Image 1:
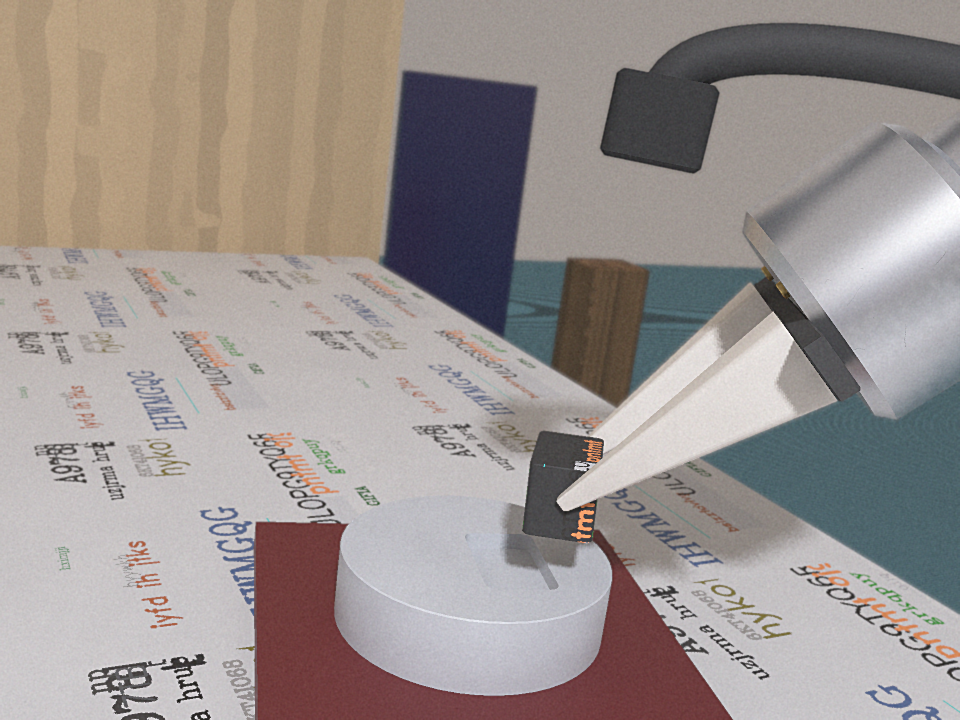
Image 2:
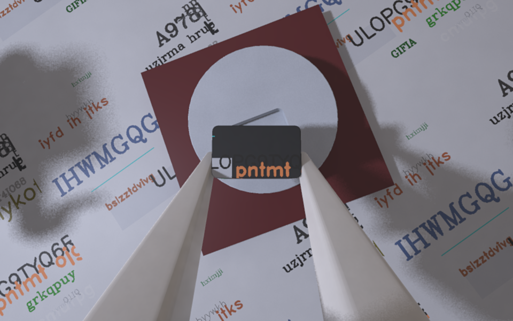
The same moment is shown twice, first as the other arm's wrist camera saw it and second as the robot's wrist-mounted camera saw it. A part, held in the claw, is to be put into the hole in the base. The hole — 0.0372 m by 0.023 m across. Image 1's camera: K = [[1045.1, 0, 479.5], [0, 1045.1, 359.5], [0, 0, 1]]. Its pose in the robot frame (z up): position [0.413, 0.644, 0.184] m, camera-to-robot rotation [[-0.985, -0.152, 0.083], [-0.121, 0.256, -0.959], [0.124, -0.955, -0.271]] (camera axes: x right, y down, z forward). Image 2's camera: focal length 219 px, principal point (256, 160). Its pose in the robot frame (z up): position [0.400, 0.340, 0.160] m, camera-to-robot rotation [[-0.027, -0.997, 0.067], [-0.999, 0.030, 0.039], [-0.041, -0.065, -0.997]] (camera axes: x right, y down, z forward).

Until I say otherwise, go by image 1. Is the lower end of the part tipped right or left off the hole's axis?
Right
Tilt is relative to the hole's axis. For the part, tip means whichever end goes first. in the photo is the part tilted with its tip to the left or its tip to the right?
right
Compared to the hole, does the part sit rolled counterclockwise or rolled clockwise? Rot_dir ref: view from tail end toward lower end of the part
Clockwise
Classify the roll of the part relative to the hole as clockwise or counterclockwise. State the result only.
Clockwise
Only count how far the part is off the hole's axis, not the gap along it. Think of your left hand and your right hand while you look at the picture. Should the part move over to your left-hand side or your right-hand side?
It should move over to the left-hand side.
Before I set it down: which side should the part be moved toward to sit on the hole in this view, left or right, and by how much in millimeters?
Left, 13.5 millimeters
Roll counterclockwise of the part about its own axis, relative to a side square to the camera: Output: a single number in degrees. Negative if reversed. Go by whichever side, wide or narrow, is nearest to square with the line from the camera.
-1
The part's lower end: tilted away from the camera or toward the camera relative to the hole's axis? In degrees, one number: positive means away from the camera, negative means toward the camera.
-2
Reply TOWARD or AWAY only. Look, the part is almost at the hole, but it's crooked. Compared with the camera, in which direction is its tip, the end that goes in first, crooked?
TOWARD
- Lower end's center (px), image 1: (560, 517)
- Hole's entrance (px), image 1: (510, 560)
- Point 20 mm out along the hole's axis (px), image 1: (518, 501)
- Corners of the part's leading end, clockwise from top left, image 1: (532, 494), (595, 503), (591, 544), (521, 534)
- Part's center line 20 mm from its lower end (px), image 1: (568, 456)
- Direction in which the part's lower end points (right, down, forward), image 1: [-0.10, 0.97, 0.23]
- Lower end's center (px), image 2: (256, 157)
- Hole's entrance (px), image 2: (258, 136)
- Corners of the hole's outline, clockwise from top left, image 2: (221, 129), (281, 106), (296, 143), (234, 166)
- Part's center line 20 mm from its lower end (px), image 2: (256, 152)
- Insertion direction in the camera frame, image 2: [0.04, 0.07, 1.00]
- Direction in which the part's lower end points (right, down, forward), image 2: [0.00, 0.10, 1.00]
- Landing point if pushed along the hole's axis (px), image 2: (257, 160)
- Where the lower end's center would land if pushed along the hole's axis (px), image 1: (552, 568)
